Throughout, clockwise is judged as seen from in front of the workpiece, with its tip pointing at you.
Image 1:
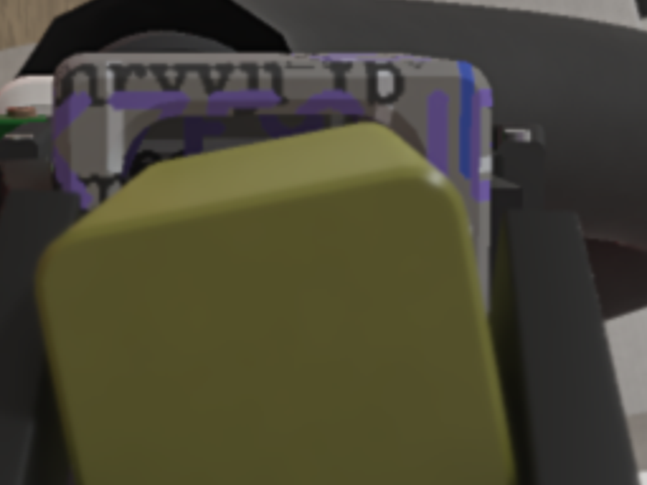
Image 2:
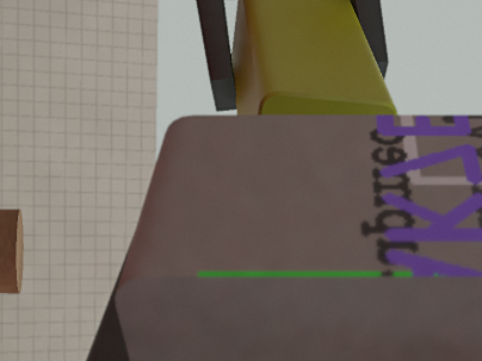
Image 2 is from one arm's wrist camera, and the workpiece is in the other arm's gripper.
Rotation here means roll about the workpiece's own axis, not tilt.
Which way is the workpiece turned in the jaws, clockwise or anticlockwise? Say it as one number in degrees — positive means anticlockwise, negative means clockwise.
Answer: -13.2

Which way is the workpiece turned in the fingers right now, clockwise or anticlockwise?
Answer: Clockwise
